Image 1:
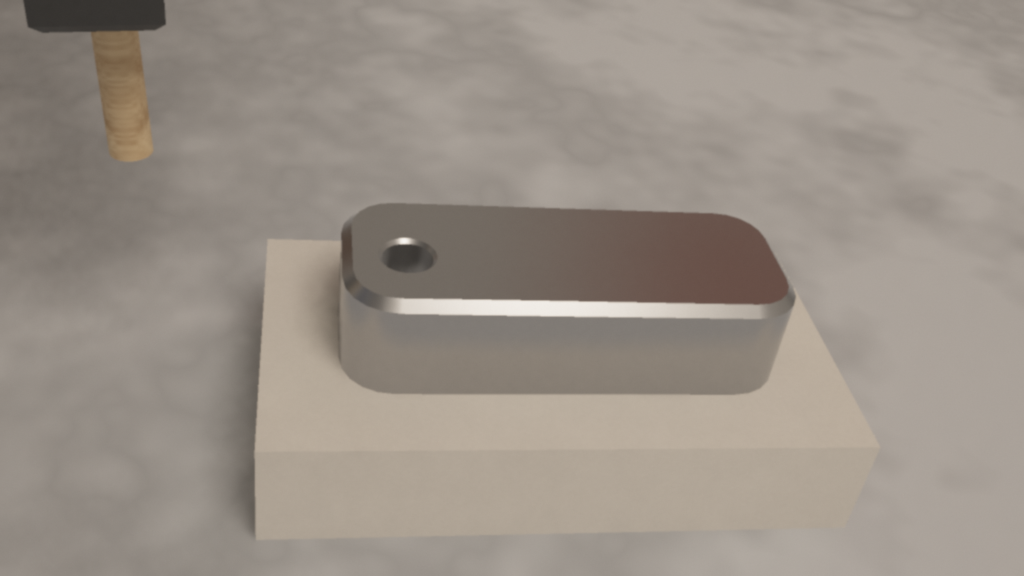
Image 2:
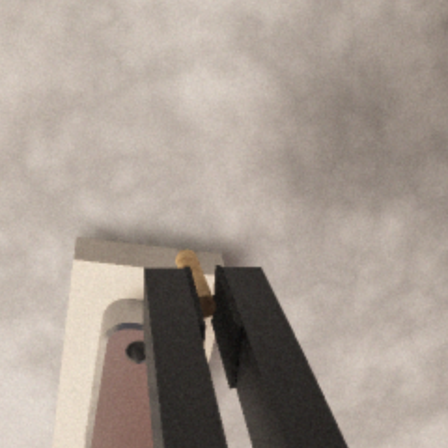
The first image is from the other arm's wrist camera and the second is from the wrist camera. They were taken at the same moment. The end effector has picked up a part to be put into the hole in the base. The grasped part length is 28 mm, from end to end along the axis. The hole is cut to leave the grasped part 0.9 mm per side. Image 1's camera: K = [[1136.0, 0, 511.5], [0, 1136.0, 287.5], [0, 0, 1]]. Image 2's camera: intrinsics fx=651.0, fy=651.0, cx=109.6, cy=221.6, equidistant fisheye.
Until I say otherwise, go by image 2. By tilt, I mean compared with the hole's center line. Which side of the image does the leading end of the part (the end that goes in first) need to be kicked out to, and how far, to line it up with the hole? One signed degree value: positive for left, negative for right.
-2.3°
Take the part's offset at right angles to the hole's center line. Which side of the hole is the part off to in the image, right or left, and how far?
Right, 17.1 mm
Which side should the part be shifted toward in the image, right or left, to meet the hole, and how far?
Left, 17.1 mm
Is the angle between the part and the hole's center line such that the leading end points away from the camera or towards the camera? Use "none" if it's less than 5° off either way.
none
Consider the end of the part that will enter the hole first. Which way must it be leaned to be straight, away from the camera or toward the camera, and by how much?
Toward the camera, 2.4°
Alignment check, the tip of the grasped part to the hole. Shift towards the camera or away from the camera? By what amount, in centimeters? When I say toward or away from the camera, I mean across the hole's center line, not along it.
Away, 3.54 cm
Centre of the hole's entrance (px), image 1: (407, 255)
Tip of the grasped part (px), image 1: (131, 151)
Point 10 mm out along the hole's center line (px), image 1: (412, 197)
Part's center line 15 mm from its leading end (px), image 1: (117, 50)
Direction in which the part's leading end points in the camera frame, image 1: [-0.07, 0.81, 0.58]
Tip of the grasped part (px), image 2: (186, 259)
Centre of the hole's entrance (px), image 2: (138, 352)
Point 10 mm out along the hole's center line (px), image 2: (140, 370)
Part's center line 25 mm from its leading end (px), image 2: (201, 301)
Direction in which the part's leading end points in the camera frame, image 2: [-0.03, -0.34, 0.94]
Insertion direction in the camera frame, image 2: [0.00, -0.38, 0.92]
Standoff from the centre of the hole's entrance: 1.19 cm
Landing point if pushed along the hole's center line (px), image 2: (182, 241)
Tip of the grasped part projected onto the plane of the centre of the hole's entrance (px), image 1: (137, 222)
